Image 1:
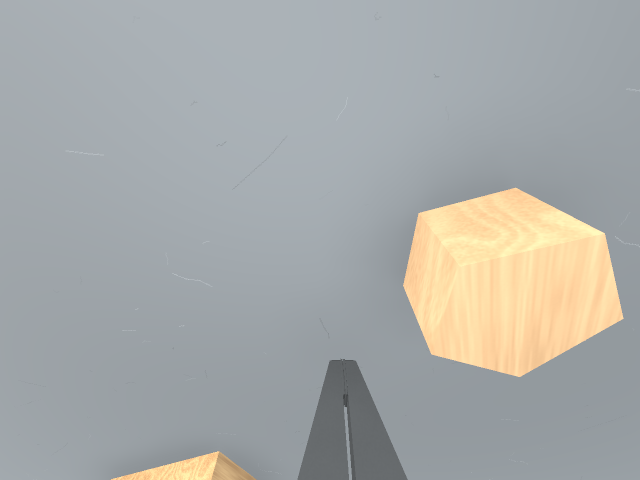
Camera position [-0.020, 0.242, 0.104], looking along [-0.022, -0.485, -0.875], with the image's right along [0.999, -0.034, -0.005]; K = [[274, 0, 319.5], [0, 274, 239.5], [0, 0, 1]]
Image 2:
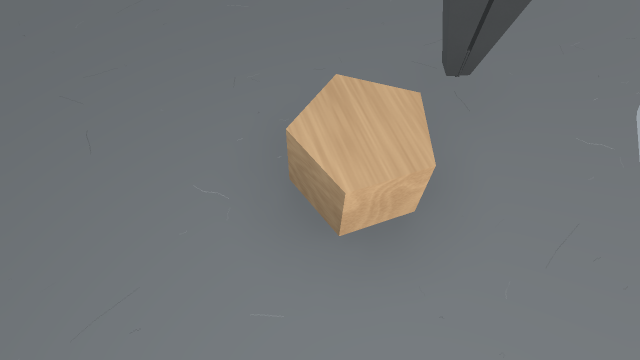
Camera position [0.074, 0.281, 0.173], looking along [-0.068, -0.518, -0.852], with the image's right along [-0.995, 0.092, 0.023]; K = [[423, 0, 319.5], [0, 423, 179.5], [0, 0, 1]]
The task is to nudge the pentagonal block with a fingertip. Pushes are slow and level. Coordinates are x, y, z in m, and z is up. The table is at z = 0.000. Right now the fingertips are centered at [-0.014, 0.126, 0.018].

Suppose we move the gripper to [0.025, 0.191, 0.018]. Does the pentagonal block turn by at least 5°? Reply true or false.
true

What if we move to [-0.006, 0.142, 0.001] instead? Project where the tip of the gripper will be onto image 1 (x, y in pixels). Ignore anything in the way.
[355, 313]
